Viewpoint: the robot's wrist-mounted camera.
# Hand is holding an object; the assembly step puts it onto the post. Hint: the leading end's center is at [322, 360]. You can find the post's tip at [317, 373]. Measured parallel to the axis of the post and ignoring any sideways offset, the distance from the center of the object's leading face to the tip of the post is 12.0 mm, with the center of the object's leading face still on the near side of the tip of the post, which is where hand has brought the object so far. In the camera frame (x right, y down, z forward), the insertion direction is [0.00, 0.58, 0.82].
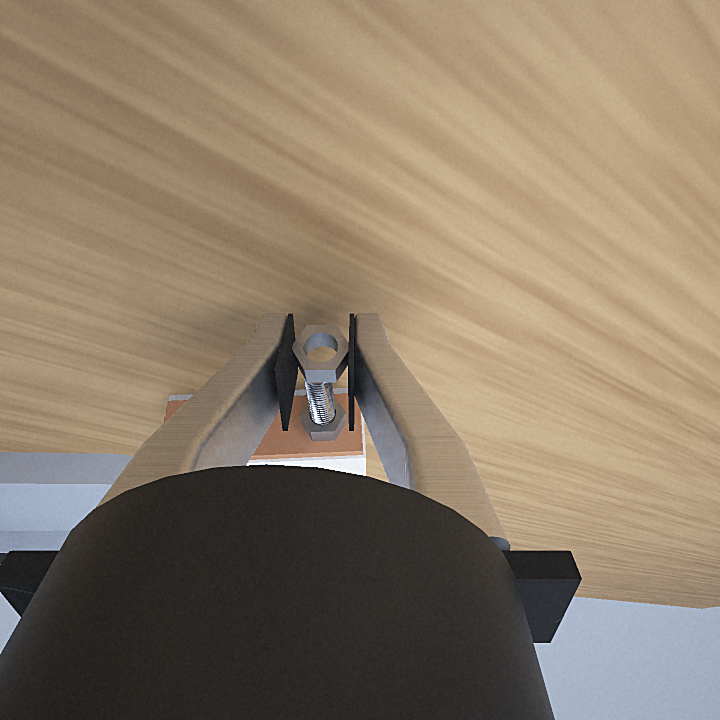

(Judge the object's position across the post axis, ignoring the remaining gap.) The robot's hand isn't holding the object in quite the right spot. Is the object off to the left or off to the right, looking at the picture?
It's off to the right.
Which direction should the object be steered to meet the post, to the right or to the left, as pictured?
It should be steered to the left.
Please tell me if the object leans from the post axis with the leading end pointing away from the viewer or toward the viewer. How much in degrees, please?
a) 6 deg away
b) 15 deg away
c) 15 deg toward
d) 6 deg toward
a
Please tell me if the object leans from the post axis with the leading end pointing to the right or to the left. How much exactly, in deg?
right, 1 deg
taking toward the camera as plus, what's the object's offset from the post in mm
+3.3 mm
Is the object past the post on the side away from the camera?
No
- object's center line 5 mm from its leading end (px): [321, 352]
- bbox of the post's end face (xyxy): [303, 362, 331, 385]
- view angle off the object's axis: 29 deg
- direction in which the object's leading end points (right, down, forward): [0.00, 0.48, 0.88]
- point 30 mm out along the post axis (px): [309, 317]
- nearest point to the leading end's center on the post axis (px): [314, 352]
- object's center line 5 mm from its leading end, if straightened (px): [321, 351]
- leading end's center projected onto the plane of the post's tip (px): [325, 380]
